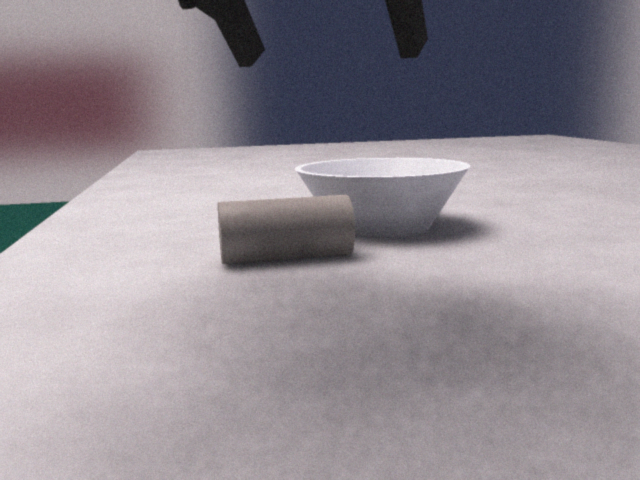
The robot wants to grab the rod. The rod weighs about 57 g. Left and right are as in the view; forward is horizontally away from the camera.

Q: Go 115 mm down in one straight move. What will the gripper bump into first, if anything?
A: The rod
